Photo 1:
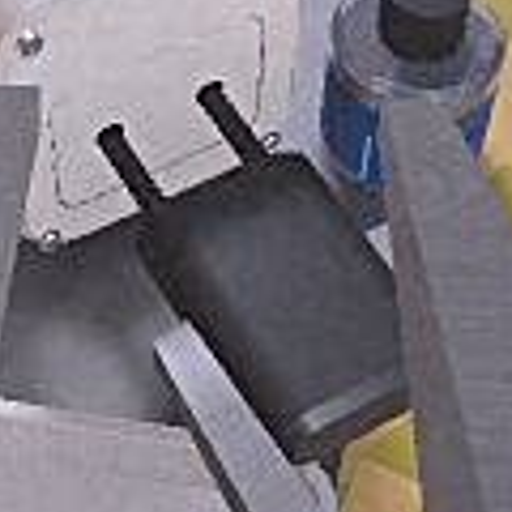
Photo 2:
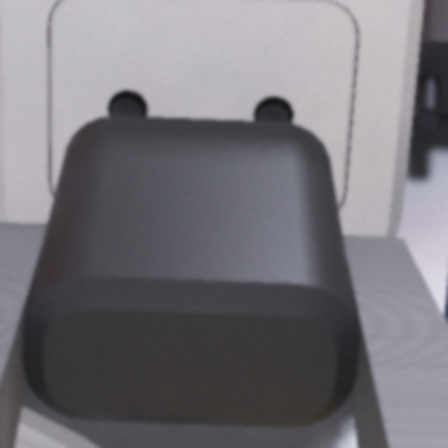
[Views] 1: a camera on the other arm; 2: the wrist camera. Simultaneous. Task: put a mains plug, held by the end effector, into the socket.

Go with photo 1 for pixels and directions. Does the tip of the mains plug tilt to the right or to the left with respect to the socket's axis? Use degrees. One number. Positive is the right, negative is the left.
-0.2
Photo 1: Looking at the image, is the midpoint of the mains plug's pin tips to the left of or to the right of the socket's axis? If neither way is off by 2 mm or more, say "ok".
ok
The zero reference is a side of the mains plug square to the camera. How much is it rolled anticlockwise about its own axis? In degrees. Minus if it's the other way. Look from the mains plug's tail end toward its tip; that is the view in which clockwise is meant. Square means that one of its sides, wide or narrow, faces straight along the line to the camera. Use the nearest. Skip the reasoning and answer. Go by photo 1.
-20.3
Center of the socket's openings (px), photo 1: (160, 113)
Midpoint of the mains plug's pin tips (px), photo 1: (160, 116)
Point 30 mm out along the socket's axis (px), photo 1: (251, 245)
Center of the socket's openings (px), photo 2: (200, 112)
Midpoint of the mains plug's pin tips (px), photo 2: (199, 115)
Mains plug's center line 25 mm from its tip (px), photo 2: (196, 193)
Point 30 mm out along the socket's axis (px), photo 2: (196, 207)
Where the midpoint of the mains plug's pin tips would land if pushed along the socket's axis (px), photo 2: (199, 114)
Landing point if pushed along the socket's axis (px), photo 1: (159, 115)
